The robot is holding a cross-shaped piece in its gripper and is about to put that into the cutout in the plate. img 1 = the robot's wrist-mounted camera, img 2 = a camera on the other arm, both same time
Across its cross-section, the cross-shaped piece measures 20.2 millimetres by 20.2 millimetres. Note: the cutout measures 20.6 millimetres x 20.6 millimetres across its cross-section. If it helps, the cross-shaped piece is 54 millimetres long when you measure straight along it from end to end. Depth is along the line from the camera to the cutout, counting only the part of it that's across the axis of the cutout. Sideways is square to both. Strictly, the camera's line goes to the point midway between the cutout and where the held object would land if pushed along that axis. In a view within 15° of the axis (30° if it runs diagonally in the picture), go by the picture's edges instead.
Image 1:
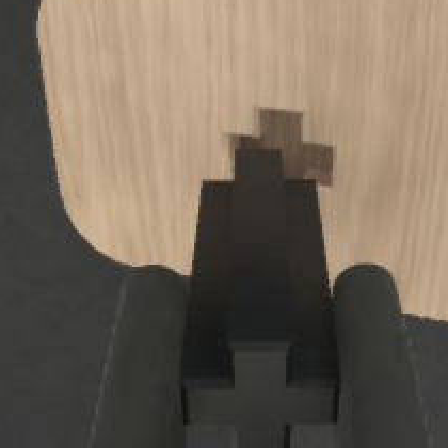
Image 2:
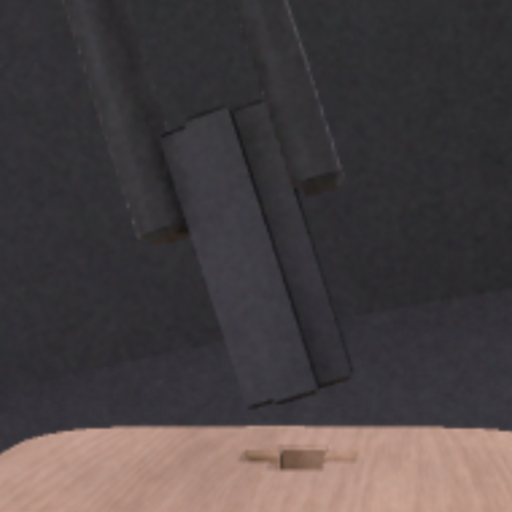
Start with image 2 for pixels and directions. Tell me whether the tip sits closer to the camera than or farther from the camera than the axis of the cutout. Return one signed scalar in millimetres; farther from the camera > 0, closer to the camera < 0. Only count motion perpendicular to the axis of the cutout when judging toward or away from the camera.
1.5
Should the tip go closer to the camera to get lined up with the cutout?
Yes
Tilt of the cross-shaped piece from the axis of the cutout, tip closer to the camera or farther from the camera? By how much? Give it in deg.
2 deg closer
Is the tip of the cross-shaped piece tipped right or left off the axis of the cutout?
Right
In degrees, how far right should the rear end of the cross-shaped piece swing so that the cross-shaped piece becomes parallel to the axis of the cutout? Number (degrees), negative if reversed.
17
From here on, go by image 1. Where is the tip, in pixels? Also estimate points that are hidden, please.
[258, 197]
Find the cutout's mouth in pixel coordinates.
[279, 162]
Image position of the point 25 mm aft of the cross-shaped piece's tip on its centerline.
[259, 275]
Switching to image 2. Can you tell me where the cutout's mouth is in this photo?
[299, 456]
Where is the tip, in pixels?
[302, 392]
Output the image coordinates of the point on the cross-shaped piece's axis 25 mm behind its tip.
[261, 265]
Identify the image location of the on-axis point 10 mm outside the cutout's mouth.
[299, 403]
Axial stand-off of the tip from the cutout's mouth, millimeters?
11.9 mm
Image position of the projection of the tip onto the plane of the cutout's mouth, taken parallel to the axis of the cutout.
[303, 454]
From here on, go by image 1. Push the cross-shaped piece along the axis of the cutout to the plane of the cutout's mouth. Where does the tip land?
[276, 169]
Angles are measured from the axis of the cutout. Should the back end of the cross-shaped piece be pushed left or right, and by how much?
Left, 15°
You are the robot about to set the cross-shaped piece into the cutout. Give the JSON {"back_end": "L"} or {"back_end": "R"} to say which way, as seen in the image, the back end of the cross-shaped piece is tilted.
{"back_end": "R"}
